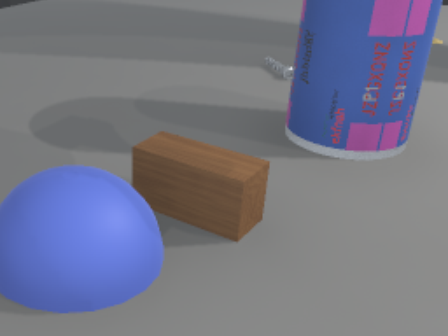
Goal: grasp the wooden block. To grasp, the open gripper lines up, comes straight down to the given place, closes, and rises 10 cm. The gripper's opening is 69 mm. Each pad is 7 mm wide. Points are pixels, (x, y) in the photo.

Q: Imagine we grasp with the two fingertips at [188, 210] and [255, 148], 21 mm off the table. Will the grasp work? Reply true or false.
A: true
